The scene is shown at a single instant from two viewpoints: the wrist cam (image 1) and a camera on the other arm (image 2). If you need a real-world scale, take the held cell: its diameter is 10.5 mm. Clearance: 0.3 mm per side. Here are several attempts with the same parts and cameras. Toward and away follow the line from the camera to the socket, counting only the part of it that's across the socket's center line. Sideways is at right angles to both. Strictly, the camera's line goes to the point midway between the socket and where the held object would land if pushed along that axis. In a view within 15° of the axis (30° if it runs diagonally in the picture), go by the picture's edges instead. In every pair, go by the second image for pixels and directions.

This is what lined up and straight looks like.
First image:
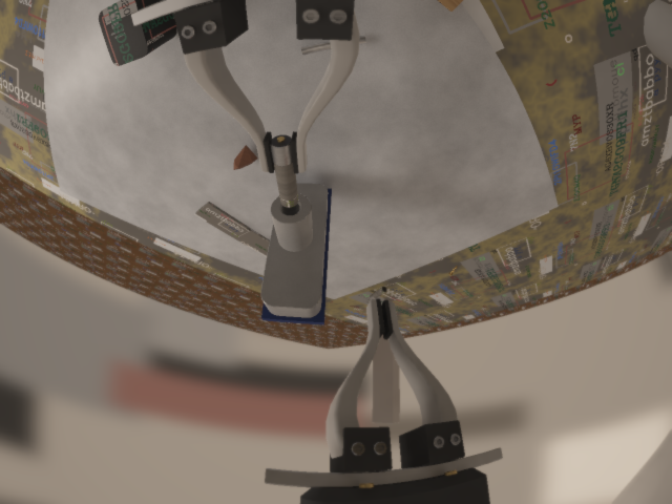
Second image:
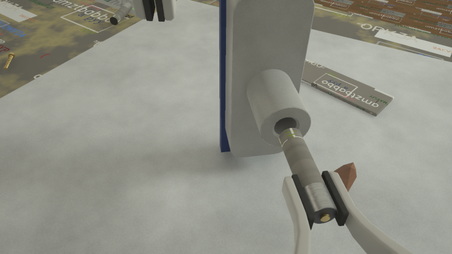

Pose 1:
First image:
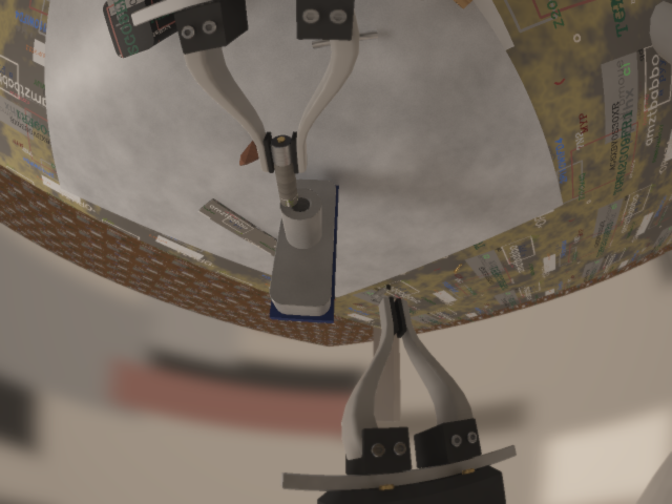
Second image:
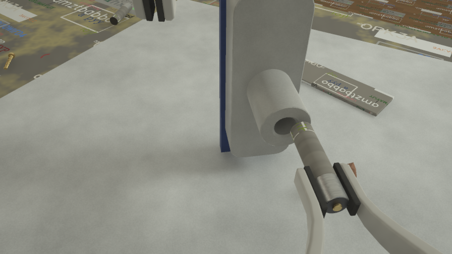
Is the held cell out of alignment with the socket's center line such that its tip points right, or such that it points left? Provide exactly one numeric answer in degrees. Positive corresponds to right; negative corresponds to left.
0

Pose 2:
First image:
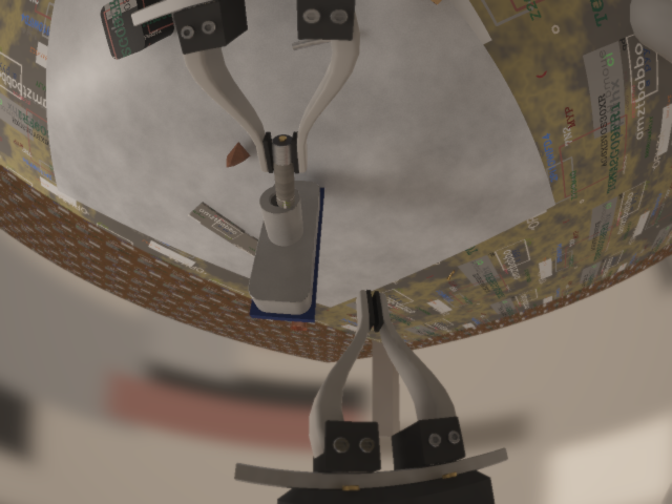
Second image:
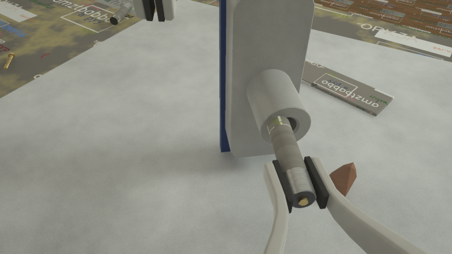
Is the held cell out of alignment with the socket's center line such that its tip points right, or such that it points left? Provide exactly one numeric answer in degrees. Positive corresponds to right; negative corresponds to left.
3

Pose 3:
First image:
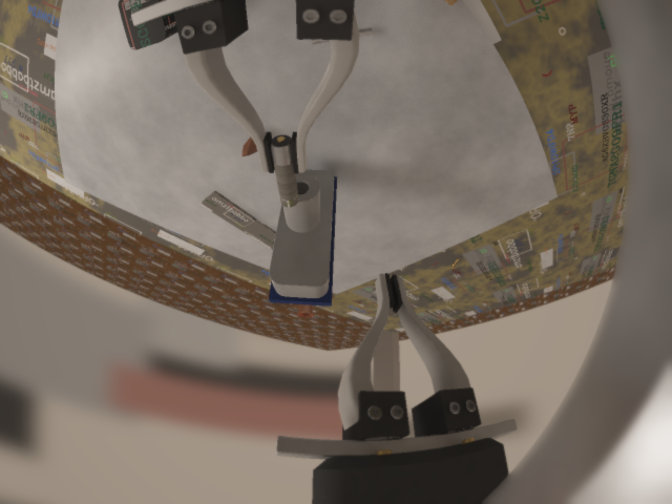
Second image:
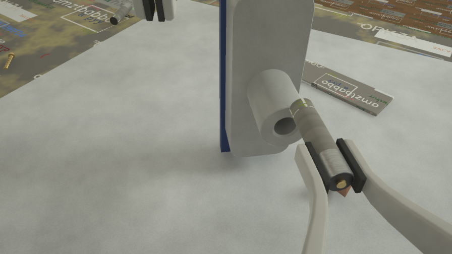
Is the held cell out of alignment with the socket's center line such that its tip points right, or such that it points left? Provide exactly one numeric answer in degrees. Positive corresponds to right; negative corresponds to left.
0

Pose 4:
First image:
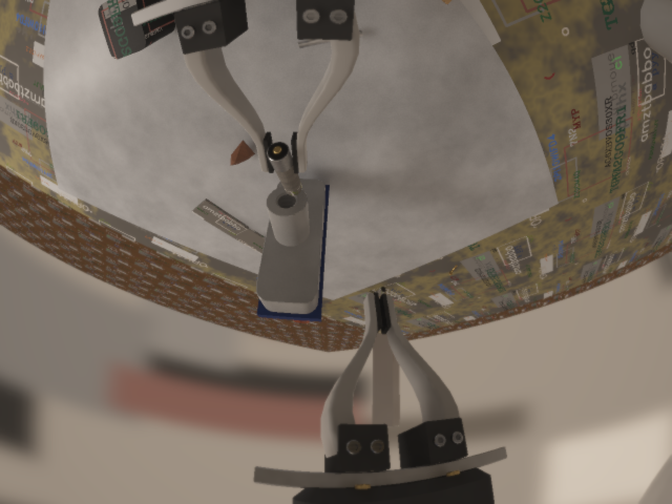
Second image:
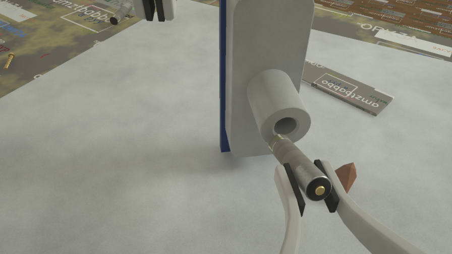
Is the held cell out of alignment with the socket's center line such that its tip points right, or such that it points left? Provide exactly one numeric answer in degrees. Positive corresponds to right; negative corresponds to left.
-10
